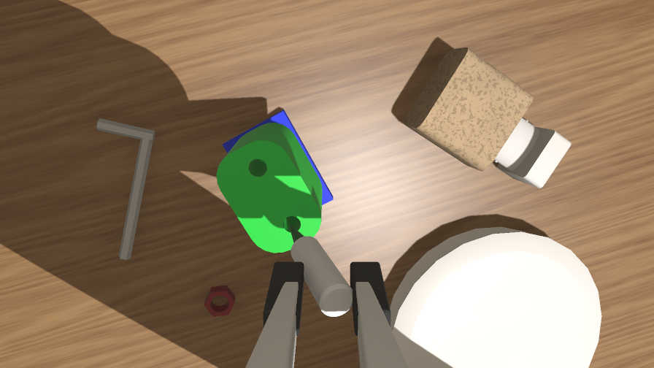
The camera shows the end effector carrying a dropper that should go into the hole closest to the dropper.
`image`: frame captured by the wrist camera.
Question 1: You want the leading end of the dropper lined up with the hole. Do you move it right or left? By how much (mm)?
Right, 0.2 mm
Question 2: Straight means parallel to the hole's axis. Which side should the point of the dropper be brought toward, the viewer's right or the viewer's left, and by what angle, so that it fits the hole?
The viewer's right, 18°
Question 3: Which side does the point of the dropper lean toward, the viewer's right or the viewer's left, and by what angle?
The viewer's left, 18°
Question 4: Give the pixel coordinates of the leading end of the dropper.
(291, 226)
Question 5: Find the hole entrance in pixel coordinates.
(291, 224)
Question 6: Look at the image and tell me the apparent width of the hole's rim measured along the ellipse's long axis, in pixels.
18 px
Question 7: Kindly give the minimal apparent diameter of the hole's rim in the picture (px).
16 px
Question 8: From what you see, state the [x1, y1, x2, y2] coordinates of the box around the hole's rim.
[283, 216, 300, 232]
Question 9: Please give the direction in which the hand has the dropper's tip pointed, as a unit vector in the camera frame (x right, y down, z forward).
[-0.31, -0.30, 0.90]
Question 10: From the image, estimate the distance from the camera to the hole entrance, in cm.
19.4 cm
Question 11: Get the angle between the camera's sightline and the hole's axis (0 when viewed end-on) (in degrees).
23 degrees
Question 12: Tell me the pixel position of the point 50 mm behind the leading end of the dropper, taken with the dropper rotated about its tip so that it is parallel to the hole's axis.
(279, 292)
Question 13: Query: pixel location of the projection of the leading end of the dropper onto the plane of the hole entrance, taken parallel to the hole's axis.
(291, 224)
